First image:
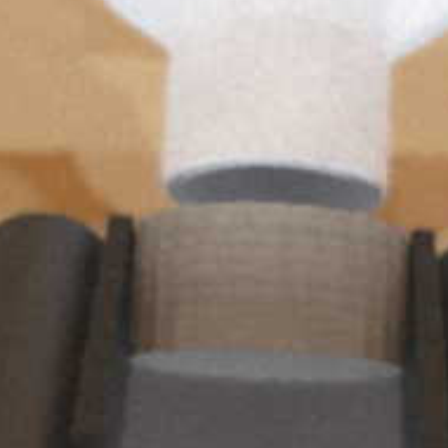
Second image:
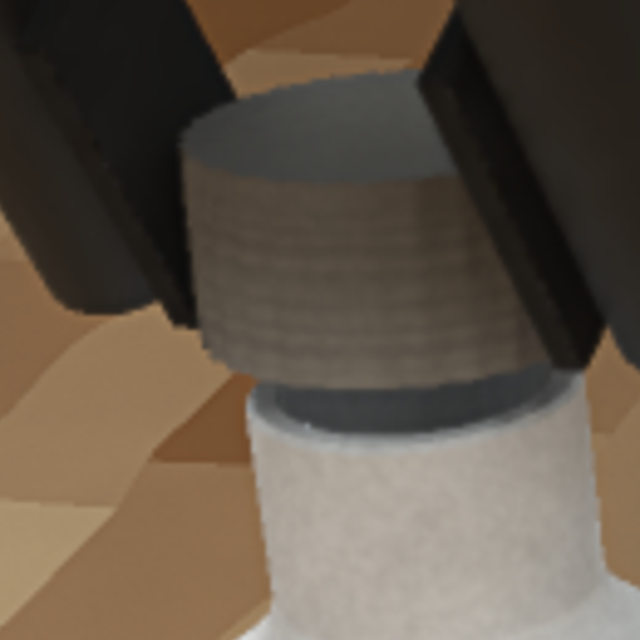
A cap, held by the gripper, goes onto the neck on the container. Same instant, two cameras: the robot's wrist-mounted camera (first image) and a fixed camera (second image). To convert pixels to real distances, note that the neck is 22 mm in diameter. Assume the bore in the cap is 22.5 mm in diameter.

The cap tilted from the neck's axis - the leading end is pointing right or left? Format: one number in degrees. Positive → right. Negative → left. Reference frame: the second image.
-2
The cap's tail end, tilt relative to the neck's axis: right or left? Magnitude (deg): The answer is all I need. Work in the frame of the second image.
right, 2°
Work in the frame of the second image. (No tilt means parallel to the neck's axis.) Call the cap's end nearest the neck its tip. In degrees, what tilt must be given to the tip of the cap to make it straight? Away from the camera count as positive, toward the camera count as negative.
+3°
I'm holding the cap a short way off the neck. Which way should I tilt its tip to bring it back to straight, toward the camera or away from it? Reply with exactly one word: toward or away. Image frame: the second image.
away
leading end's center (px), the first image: x=272, y=235
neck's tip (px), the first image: x=274, y=196
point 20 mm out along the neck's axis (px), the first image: x=265, y=398
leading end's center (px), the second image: x=405, y=324
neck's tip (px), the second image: x=414, y=382
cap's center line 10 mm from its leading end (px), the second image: x=391, y=169
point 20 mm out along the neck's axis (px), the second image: x=377, y=78
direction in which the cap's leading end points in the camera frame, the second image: [0.05, 0.86, 0.50]
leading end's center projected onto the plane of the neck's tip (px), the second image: x=413, y=383
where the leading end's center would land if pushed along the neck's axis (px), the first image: x=274, y=195
